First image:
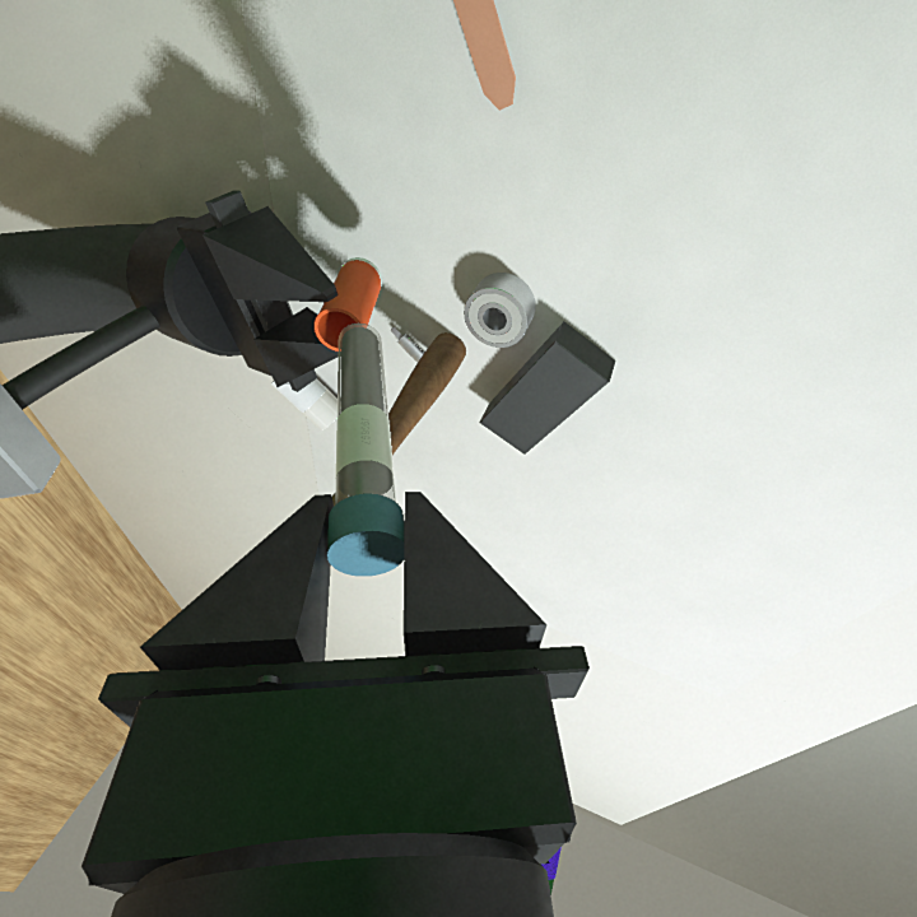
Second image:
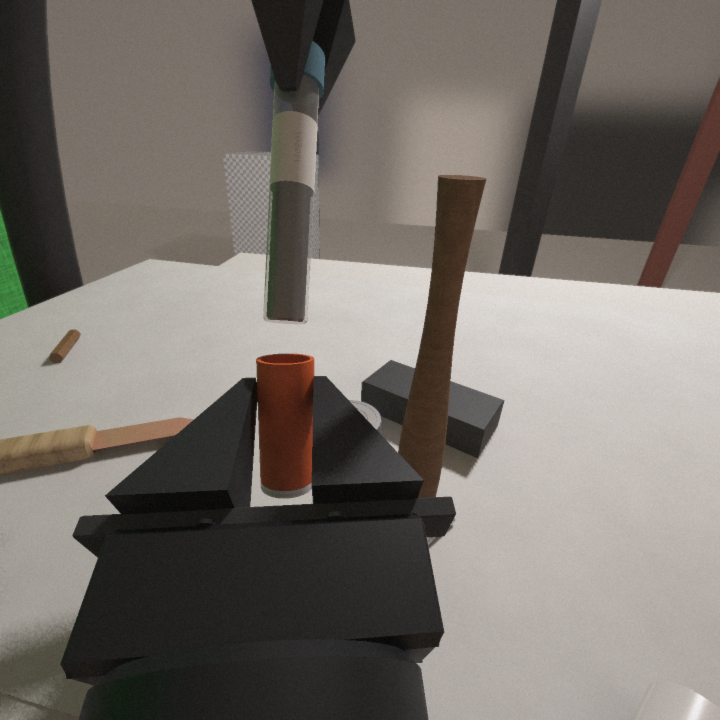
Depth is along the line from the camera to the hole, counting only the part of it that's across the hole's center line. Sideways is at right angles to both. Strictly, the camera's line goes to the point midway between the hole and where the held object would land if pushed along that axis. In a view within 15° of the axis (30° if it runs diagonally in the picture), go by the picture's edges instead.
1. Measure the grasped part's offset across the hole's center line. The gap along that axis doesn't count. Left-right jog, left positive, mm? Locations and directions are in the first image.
9.7 mm

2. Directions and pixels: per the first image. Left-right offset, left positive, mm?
-9.7 mm

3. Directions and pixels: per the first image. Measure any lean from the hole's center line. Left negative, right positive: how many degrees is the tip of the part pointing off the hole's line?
-11°

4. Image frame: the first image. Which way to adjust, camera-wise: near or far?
Far.

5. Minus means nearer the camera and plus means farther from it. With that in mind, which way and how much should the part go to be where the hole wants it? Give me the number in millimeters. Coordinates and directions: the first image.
+7.9 mm

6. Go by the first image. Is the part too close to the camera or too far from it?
Too close
